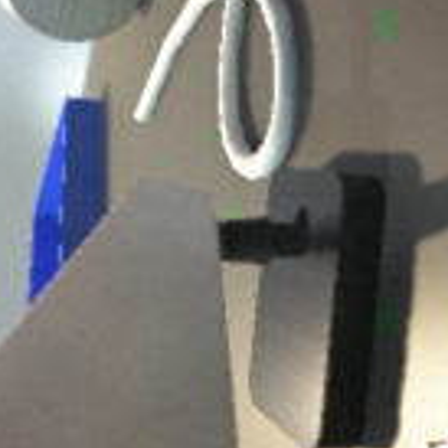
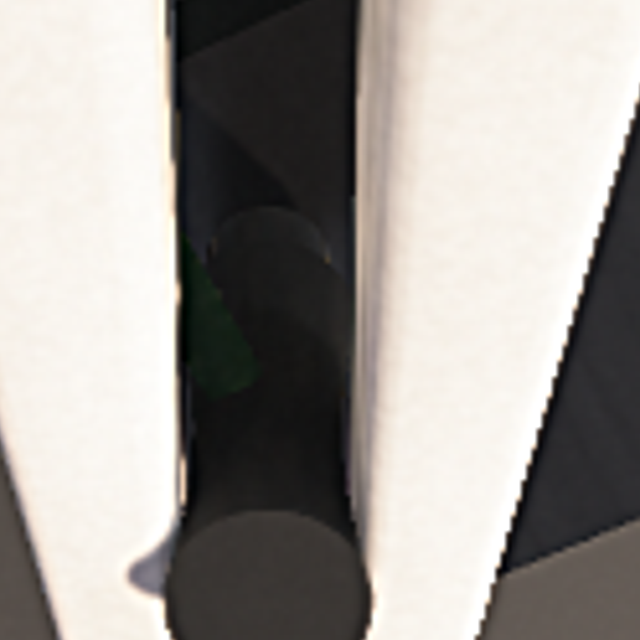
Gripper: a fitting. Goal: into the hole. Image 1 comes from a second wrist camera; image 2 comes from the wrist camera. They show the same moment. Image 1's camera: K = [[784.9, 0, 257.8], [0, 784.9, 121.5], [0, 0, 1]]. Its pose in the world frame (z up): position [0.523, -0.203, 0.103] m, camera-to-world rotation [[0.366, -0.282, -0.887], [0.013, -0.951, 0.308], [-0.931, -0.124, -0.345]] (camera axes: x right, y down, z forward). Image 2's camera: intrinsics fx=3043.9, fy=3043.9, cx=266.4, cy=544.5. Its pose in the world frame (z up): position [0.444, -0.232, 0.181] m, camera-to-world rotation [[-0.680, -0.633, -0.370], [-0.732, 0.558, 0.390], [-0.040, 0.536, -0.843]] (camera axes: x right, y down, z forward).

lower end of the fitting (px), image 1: [302, 240]
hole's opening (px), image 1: [301, 223]
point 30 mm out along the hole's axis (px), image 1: [140, 209]
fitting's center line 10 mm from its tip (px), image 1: [250, 240]
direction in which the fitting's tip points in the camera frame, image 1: [0.91, 0.05, 0.40]
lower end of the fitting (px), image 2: [267, 262]
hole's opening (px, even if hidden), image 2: [266, 342]
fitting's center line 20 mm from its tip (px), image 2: [267, 435]
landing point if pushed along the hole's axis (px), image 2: [268, 247]
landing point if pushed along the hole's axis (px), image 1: [310, 240]
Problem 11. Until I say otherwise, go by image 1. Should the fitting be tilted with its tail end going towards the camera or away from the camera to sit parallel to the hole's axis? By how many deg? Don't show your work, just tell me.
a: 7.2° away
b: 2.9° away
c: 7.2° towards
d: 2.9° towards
b
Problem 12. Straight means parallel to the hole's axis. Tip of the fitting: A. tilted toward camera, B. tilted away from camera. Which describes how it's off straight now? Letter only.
B
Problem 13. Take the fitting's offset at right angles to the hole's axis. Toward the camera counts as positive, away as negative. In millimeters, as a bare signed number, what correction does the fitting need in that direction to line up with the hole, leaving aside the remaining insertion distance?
-4.5
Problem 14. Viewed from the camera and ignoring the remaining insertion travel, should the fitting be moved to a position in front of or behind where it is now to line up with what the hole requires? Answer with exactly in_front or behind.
behind
